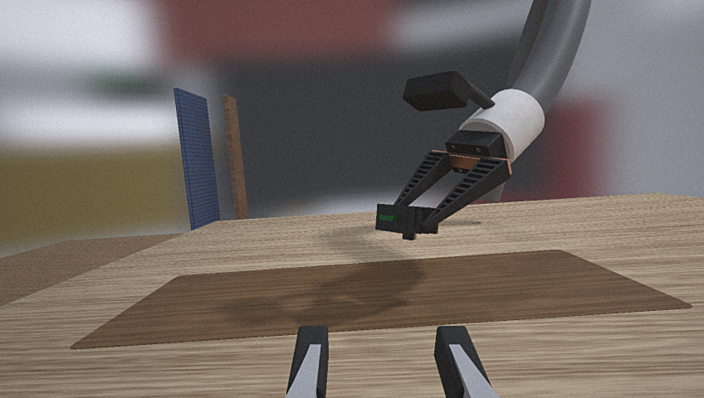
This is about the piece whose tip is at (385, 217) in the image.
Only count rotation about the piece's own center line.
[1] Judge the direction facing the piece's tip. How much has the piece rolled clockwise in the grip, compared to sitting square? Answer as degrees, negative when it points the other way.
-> -10
